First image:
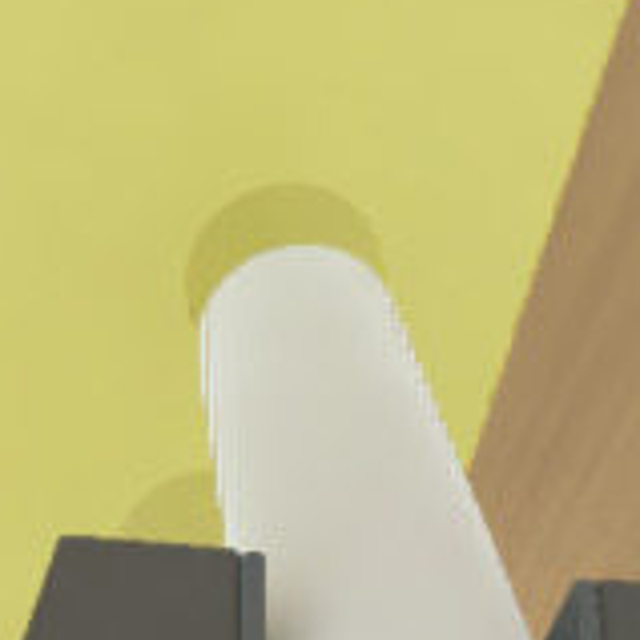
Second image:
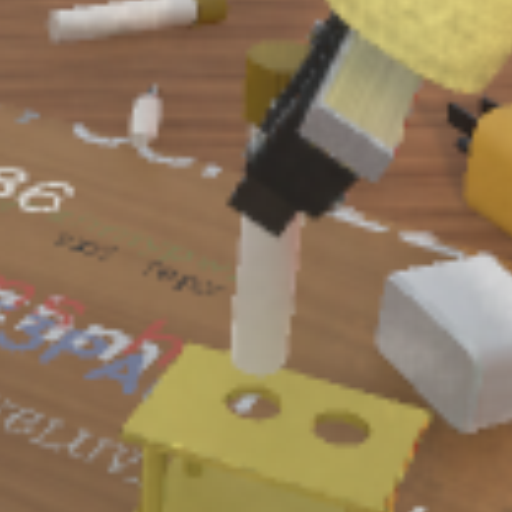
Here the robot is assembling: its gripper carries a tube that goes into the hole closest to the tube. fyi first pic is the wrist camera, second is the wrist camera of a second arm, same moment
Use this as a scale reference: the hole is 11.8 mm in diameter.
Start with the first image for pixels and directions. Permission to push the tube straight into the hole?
Yes. It's lined up and straight, so guide it straight in.
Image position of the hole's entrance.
[284, 280]
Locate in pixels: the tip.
[296, 337]
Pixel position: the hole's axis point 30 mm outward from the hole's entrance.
[341, 488]
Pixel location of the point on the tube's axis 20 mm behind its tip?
[337, 484]
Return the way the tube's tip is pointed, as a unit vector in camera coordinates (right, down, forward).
[0.04, -0.51, 0.86]
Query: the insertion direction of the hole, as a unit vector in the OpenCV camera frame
[0.04, -0.51, 0.86]
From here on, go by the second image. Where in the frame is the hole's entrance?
[253, 402]
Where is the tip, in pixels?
[257, 361]
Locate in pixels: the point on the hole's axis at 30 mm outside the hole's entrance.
[267, 273]
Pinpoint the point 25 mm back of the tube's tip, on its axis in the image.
[268, 250]
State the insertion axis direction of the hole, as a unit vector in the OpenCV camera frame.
[0.01, 0.78, 0.63]
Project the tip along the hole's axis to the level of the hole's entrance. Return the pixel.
[252, 402]
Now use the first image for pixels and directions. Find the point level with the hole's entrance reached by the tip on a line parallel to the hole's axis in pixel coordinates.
[280, 278]
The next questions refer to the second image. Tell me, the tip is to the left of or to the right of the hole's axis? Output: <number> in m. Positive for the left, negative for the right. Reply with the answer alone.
0.0002
